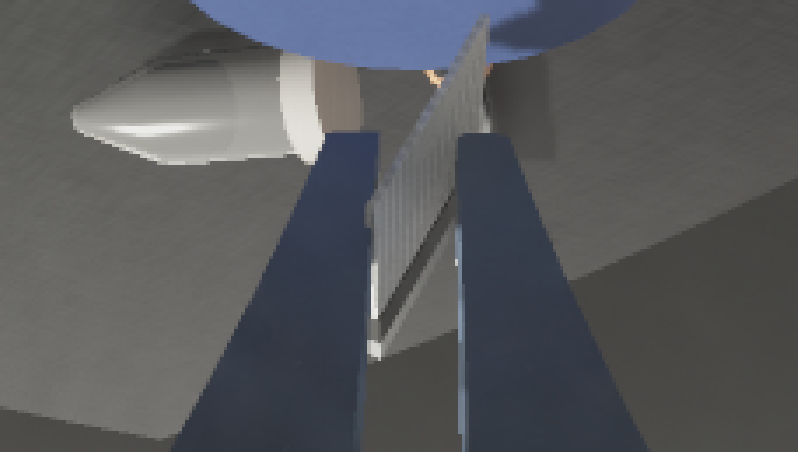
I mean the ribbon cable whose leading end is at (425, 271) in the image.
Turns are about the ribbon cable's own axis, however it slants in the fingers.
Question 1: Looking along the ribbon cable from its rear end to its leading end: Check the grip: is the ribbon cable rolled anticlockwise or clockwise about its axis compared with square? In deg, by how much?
Clockwise, 26 degrees
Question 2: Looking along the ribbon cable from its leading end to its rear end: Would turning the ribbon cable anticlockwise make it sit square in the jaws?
No
